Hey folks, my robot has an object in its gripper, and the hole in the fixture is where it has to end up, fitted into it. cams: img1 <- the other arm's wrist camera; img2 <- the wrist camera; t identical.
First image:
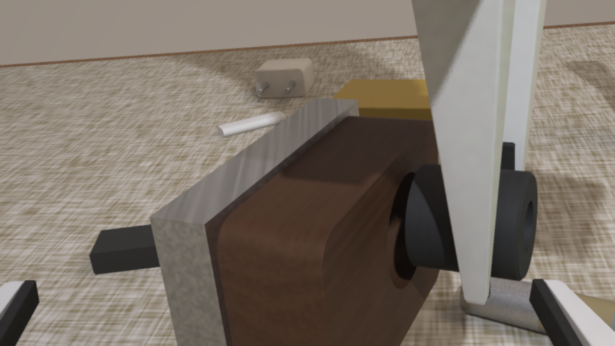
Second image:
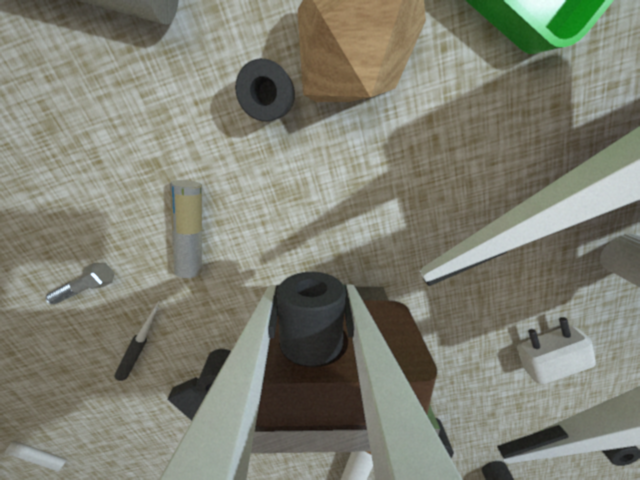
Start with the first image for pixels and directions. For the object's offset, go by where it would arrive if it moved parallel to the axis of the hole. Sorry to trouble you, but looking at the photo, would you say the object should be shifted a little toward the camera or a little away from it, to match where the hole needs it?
away

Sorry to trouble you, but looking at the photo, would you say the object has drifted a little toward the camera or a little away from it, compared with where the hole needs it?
toward

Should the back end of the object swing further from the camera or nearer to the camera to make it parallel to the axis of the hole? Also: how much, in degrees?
0°

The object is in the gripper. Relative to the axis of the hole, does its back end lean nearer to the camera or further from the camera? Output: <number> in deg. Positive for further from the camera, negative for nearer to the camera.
0
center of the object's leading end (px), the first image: (422, 214)
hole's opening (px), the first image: (407, 230)
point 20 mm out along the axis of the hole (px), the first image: (500, 241)
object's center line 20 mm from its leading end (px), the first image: (517, 225)
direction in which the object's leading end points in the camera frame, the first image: [-0.89, -0.08, 0.44]
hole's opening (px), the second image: (313, 339)
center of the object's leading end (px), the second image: (311, 340)
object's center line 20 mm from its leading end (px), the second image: (311, 293)
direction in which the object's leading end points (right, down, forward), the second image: [-0.01, 0.91, 0.41]
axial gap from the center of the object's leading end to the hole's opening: 3.1 mm
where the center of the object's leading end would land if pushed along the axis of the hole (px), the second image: (311, 347)
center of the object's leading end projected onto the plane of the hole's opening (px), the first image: (408, 213)

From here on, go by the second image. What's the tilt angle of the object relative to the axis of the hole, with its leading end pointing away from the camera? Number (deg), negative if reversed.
0
